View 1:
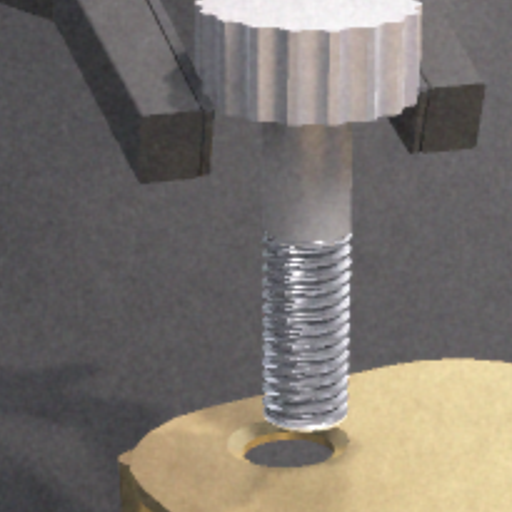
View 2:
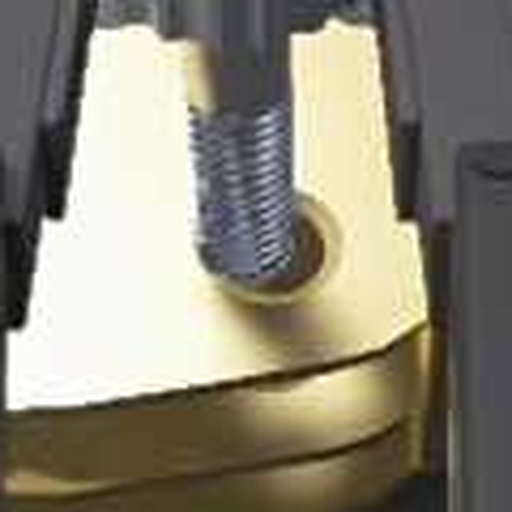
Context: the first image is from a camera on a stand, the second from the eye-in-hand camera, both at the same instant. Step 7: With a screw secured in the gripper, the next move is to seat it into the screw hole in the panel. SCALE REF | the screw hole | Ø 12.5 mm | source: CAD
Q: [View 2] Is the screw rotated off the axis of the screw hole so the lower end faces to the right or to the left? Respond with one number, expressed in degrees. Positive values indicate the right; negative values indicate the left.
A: 1
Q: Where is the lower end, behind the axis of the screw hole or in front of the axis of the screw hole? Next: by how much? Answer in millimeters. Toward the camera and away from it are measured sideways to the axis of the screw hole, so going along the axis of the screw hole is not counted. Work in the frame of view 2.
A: In front, 2.1 mm
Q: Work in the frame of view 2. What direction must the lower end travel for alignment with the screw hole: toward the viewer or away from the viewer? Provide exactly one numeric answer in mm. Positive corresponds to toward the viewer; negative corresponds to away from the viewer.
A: -2.1
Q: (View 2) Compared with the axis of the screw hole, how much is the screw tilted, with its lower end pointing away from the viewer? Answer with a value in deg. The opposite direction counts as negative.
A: -2
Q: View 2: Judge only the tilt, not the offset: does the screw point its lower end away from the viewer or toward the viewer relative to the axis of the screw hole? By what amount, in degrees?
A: Toward, 2°
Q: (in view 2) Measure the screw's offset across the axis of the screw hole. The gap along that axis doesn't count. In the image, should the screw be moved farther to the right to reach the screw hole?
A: Yes
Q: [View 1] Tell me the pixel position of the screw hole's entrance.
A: [288, 442]
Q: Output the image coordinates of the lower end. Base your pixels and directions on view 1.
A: [305, 415]
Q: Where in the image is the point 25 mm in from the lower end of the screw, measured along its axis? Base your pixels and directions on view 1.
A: [306, 244]
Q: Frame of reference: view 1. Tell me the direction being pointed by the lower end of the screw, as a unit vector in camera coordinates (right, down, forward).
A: [-0.03, 0.94, 0.35]
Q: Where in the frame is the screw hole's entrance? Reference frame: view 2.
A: [270, 243]
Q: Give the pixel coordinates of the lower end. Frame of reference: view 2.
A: [242, 243]
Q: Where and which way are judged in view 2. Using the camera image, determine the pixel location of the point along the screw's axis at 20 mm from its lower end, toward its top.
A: [238, 123]
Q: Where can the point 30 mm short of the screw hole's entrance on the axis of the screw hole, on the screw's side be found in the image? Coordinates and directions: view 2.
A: [272, 66]
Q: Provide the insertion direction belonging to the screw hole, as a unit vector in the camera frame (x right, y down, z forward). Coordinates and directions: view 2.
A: [0.00, 0.71, 0.70]
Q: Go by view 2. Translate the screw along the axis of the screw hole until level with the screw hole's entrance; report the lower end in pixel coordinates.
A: [242, 258]
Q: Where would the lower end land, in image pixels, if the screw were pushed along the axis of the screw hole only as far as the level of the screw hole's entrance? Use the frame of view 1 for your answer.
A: [305, 433]
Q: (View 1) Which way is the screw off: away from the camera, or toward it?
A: away
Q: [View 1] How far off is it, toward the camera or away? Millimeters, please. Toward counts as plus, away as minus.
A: -3.0 mm
